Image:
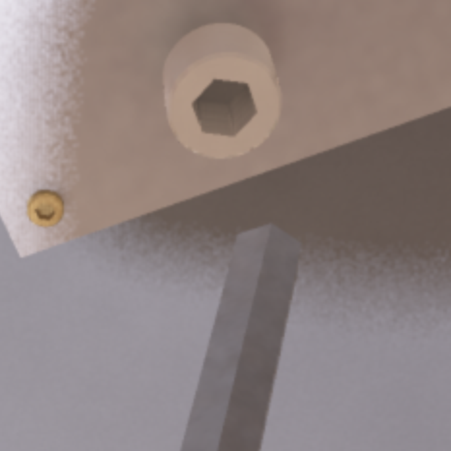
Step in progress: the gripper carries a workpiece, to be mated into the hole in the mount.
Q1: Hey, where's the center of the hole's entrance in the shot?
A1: (224,108)
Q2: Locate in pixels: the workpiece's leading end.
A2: (268,251)
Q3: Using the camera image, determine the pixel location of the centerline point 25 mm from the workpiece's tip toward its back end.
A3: (225,431)
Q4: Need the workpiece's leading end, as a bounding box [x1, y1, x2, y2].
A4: [239, 226, 297, 275]
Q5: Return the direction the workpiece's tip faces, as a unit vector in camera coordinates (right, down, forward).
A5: [0.25, -0.67, 0.69]
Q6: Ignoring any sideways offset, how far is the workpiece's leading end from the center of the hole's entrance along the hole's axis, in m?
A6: 0.031 m
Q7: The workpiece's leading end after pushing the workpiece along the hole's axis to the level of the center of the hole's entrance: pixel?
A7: (235,106)
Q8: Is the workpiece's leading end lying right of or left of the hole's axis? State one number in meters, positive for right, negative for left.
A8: 0.001
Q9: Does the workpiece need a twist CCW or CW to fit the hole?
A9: It needs a 23° twist CCW.
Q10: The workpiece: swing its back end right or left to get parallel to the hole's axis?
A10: Right
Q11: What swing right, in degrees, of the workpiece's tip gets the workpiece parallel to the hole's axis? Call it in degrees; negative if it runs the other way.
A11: -15
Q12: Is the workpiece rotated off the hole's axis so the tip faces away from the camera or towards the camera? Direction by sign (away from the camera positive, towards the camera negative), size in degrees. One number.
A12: -2
